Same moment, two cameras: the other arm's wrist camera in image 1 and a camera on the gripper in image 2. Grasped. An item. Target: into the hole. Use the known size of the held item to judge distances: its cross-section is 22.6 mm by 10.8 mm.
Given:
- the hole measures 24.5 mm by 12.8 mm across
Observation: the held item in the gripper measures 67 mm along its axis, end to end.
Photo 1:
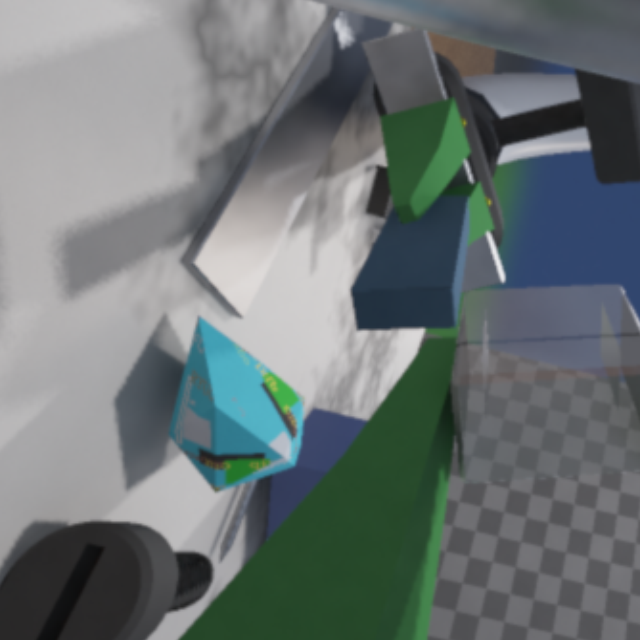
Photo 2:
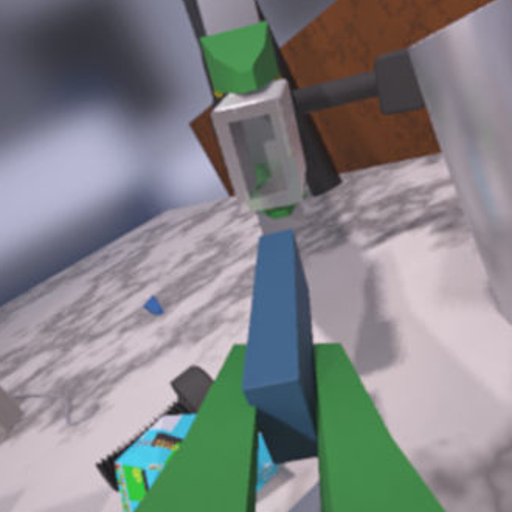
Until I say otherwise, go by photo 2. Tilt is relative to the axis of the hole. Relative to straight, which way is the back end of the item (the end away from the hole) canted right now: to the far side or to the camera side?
Camera side
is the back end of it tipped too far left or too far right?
right
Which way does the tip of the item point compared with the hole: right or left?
Left
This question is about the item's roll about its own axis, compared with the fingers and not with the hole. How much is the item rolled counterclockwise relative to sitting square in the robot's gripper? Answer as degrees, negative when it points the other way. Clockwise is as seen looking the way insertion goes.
14
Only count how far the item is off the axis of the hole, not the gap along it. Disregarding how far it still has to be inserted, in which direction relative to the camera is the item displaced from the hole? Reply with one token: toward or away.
away
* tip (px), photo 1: [404, 309]
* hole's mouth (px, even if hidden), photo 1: [544, 331]
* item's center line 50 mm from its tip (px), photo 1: [429, 229]
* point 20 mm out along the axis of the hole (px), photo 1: [539, 293]
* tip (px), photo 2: [284, 263]
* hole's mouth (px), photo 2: [259, 159]
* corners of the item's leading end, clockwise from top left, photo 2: [258, 235], [292, 228], [309, 288], [277, 295]
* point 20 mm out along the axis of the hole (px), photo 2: [251, 181]
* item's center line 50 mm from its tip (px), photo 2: [285, 368]
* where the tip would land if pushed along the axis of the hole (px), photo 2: [286, 247]
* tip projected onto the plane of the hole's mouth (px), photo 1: [395, 333]
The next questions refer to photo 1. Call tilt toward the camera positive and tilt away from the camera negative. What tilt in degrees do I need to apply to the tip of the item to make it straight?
+4°
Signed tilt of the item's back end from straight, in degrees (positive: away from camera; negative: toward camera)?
-4°
